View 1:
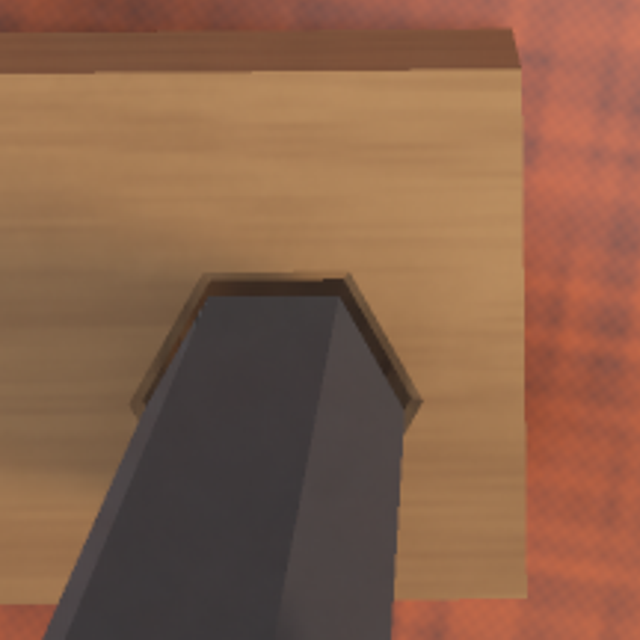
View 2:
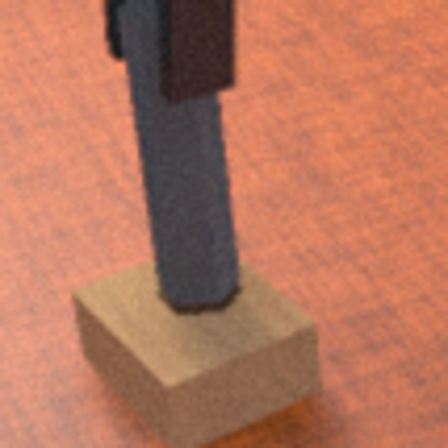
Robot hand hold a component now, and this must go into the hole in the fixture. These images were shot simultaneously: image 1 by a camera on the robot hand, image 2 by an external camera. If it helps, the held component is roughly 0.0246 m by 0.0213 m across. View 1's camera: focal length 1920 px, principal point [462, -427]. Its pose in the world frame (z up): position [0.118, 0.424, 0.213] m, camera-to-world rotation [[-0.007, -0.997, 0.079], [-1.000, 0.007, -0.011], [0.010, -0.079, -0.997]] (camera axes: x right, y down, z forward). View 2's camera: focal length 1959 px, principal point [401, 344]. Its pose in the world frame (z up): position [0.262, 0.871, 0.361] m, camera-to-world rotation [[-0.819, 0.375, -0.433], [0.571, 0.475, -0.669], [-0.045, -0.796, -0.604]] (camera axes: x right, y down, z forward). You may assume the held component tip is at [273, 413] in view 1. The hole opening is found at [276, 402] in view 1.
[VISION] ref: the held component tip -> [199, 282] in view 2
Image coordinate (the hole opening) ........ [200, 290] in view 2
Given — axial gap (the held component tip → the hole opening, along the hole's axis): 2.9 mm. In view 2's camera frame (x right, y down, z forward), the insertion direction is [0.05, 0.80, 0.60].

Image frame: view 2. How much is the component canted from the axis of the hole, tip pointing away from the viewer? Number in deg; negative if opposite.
+0.1
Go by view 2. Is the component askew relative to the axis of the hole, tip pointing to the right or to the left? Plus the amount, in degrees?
Left, 0.1 degrees
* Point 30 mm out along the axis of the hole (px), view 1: [243, 535]
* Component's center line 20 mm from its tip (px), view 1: [251, 499]
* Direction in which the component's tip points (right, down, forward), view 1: [-0.01, 0.08, 1.00]
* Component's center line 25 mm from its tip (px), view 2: [190, 212]
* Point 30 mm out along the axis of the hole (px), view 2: [189, 206]
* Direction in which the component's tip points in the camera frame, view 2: [0.04, 0.79, 0.61]
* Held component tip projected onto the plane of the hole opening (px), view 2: [200, 290]
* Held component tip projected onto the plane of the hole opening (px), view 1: [276, 402]
